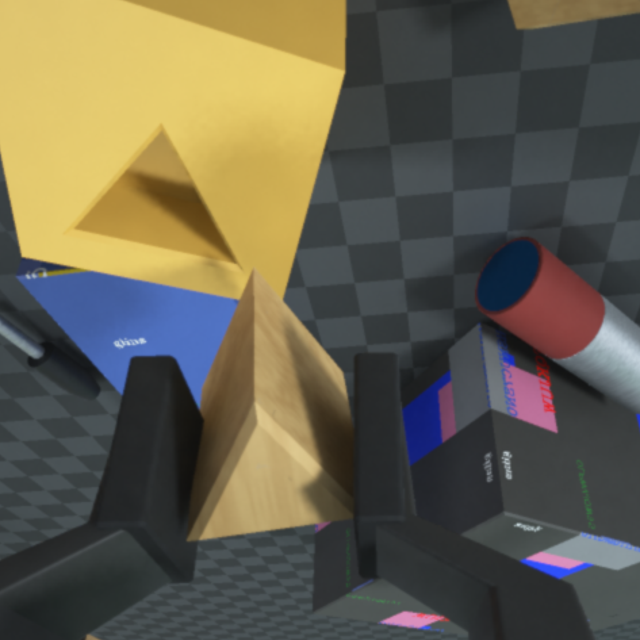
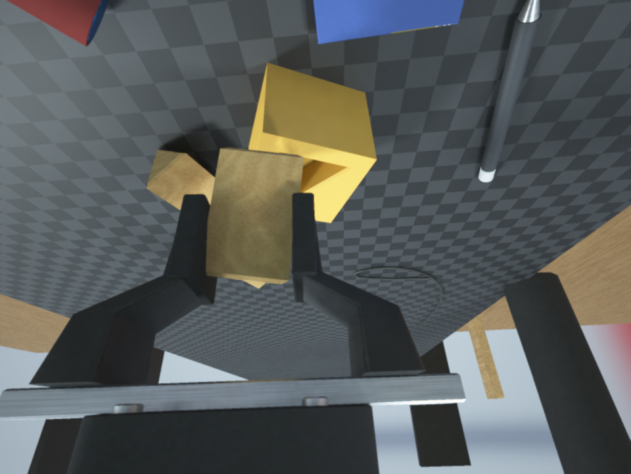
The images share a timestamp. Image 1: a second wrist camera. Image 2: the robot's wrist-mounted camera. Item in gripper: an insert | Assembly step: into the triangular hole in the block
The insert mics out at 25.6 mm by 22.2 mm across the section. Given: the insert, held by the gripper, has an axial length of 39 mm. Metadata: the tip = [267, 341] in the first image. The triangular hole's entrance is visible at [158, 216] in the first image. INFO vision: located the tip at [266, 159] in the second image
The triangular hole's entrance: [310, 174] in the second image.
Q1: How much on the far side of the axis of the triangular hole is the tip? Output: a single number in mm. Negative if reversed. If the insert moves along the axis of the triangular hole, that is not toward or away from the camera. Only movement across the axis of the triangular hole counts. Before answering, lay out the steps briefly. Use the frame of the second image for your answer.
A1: The second image: tip at [266, 159], triangular hole at [310, 174]
The first image: tip at [267, 341], triangular hole at [158, 216]
Let g be the gap along the axis, d the offset away from the second image's camera, and s the offset to the right in the second image
s ≈ -15.8 mm
In the second image it looks -5.3 mm out along the axis: 0.76 g + 0.65 d + 0.05 s = -5.3
In the first image it looks 14.8 mm out along the axis: 0.69 g - 0.67 d + 0.28 s = 14.8
Solving: g = 9.9 mm, d = -18.5 mm
Final answer: -18.5
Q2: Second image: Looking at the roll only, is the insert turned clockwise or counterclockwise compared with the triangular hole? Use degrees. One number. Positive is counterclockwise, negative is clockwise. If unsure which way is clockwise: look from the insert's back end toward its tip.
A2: 18
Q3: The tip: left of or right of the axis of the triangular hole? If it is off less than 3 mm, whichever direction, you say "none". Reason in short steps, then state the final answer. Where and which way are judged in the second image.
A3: Tip at [266, 159], triangular hole at [310, 174]
Gap along the axis ≈ 10.0 mm
Pushed straight in, it lands at [267, 137]
Its miss has a component of 42.8 px left
Scale that way ≈ 2.71 px/mm
Offset = 42.8 / 2.71 = 15.8 mm
Final answer: left
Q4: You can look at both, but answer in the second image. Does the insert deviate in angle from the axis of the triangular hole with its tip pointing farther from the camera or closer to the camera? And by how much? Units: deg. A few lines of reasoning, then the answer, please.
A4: If it were straight, the insert would be seen about 47° from end-on
It's seen about 68° from end-on
Its back end leans 68 - 47 = 21° farther from the camera, so its tip points closer to the camera
Final answer: 21° closer
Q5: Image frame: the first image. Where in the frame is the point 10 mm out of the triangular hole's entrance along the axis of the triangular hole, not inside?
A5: [148, 262]
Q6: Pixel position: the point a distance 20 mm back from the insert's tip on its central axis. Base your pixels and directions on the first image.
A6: [269, 408]
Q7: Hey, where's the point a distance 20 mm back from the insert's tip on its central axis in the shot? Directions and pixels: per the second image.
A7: [257, 218]
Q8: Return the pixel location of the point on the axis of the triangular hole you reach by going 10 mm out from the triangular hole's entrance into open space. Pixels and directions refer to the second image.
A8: [310, 194]
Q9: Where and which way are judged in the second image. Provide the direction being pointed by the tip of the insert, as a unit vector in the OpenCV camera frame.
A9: [0.11, -0.98, 0.17]
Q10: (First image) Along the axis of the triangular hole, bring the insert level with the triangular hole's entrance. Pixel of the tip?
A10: [270, 299]
